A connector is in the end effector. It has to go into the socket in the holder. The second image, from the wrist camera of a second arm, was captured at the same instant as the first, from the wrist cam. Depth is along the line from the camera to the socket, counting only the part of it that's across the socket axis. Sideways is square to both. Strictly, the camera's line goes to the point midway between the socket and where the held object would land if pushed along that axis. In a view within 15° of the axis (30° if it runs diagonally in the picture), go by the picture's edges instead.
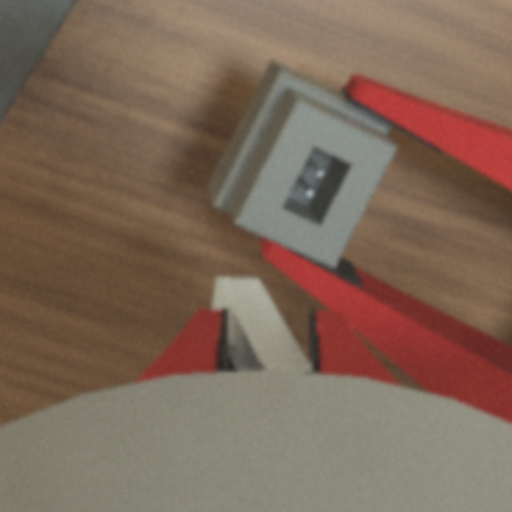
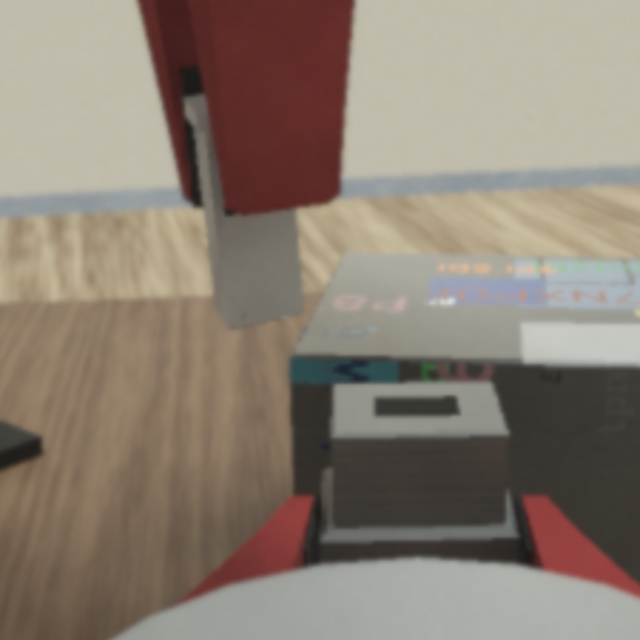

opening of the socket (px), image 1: [317, 186]
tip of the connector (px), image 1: [232, 308]
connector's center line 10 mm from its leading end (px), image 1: [251, 345]
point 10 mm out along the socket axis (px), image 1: [330, 206]
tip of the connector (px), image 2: [260, 313]
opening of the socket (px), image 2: [416, 406]
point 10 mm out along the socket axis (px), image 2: [416, 321]
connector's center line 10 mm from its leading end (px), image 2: [251, 232]
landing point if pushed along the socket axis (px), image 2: [262, 391]
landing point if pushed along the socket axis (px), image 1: [225, 284]
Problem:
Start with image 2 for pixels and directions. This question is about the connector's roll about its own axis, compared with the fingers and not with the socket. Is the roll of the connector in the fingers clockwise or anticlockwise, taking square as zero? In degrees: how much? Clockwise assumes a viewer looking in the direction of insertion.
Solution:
clockwise, 8 degrees
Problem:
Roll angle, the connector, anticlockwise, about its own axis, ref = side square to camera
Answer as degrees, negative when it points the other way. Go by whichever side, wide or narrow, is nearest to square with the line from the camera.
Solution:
+14
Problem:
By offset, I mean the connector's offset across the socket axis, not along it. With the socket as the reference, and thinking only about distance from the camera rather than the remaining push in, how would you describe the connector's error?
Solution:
Further from the camera than the target
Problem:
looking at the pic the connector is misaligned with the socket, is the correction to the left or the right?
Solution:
to the right
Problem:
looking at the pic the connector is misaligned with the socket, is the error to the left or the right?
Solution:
to the left
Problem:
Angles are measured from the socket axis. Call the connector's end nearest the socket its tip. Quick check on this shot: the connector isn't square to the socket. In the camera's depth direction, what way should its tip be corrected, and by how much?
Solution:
Toward the camera, 11°
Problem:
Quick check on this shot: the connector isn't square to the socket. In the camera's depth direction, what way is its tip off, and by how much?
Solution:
Away from the camera, 11°
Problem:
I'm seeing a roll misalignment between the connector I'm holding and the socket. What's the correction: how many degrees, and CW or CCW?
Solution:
20° CW
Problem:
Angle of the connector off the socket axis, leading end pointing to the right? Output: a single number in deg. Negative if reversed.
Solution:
+3
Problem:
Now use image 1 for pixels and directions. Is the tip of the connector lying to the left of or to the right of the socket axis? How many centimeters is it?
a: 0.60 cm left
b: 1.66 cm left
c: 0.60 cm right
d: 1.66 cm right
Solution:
b
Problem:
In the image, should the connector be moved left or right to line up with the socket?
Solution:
Right
